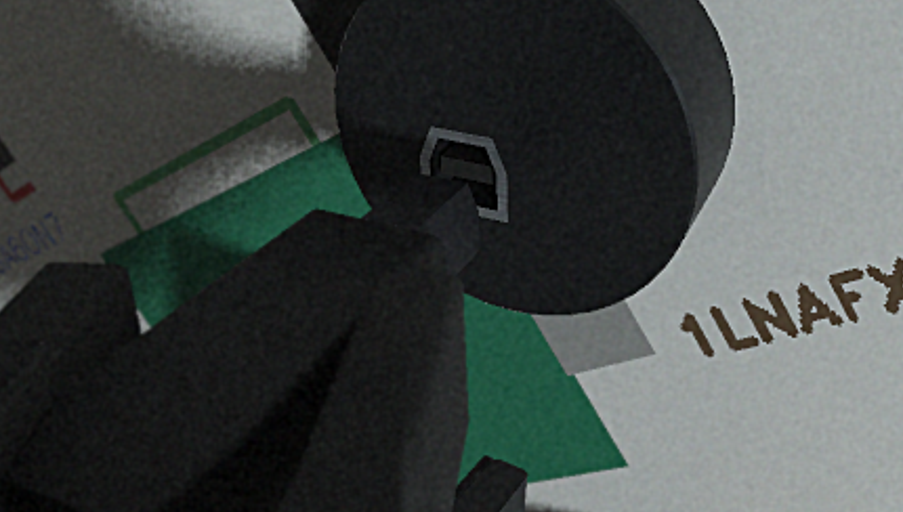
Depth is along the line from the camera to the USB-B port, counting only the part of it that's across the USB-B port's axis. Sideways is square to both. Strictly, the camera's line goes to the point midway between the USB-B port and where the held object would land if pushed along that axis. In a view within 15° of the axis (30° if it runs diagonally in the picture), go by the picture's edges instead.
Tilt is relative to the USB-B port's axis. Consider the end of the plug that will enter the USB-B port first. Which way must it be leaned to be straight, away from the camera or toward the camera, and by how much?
Toward the camera, 3°
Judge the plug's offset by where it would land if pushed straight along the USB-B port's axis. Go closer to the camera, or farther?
Farther.
